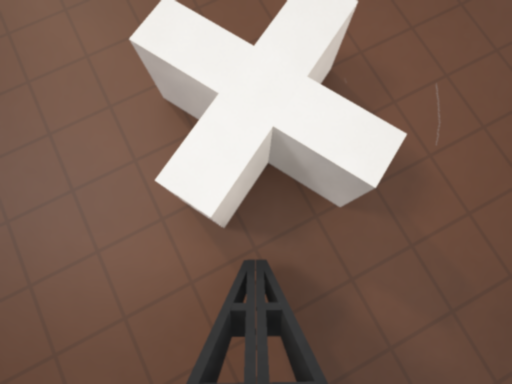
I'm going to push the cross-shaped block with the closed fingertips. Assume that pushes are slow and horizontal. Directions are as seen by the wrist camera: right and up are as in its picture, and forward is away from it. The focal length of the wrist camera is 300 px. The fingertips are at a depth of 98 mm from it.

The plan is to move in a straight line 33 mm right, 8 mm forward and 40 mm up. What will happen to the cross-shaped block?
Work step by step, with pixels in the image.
The push goes from [255, 268] to [347, 149].
In the image, it goes mostly up.
The center of mass is at [261, 112]. Projected to the push's height, it's at [261, 120].
The push's line passes right of the center of mass.
Pushing up, right of the center of mass, turns it counterclockwise.
Answer: It slides, and turns counterclockwise by about 25° (seen from above).
